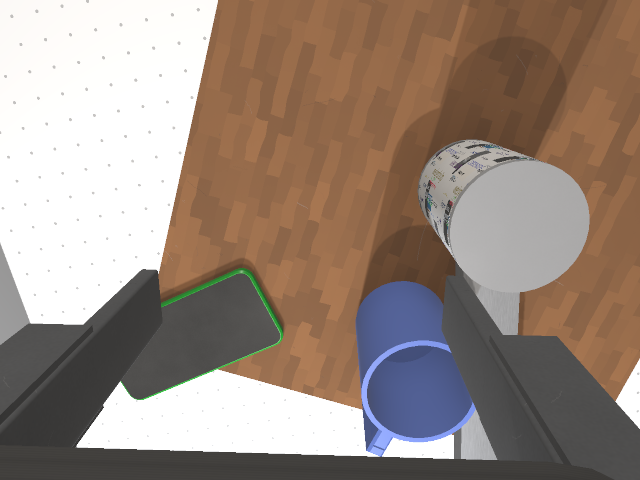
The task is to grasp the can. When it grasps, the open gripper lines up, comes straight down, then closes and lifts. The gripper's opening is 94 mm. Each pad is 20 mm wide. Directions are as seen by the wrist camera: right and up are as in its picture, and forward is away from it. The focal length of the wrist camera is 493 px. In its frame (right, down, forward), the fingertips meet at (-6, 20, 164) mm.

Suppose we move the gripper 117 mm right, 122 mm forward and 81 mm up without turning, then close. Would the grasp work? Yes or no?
No

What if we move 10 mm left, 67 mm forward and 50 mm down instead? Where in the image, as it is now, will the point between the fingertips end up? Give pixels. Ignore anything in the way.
(284, 388)

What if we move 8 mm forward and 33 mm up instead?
(302, 202)

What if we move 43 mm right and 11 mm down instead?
(430, 331)

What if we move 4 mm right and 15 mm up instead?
(313, 255)

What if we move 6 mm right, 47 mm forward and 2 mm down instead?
(319, 290)

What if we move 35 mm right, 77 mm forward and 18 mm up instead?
(378, 244)
